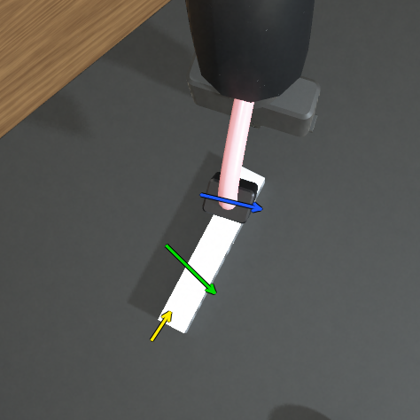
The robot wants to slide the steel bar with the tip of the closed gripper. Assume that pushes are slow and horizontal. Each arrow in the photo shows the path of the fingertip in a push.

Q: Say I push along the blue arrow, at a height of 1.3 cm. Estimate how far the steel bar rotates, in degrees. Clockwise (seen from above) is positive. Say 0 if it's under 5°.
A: 25
